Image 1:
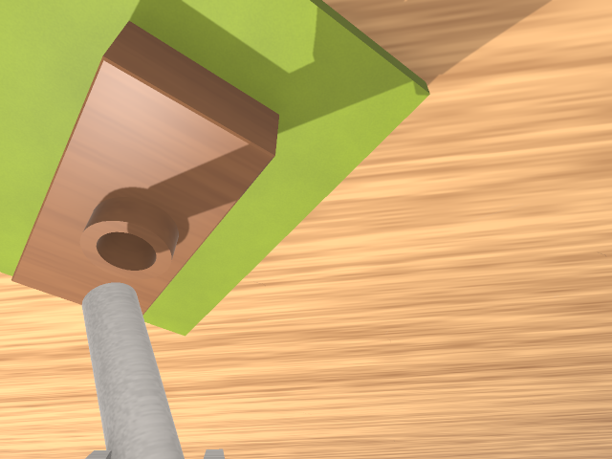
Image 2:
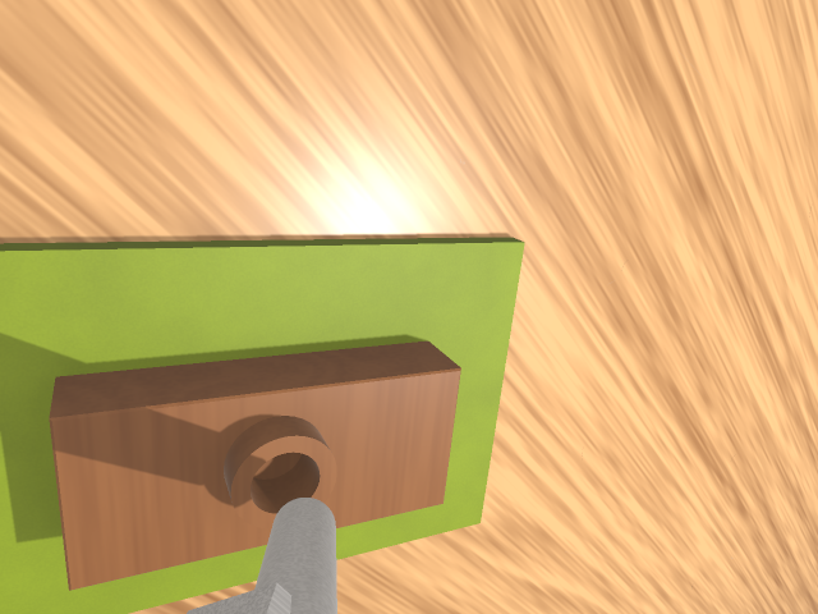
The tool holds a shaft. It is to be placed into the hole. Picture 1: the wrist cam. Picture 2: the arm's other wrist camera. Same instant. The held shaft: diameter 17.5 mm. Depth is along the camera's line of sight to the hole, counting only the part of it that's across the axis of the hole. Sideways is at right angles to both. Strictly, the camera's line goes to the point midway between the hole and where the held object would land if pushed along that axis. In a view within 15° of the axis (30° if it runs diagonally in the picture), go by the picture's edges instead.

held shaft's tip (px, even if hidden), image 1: [109, 297]
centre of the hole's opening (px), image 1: [126, 252]
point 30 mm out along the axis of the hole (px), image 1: [100, 319]
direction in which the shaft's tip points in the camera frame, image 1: [-0.45, -0.60, 0.66]
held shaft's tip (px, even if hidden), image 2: [304, 526]
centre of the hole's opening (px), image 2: [285, 483]
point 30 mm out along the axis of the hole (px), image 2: [314, 547]
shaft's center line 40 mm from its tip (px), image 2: [296, 591]
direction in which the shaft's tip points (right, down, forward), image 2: [-0.13, 0.01, 0.99]
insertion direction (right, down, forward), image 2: [-0.43, -0.33, 0.84]
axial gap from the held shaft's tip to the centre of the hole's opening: 21.0 mm
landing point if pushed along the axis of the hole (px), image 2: [285, 483]
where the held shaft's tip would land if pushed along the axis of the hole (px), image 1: [126, 252]
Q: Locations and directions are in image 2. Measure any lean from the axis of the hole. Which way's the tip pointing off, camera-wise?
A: Away from the camera.
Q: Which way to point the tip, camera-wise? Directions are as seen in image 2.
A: Toward the camera.
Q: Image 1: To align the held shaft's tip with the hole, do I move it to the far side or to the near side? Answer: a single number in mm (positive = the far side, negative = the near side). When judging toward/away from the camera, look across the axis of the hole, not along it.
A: 0.1
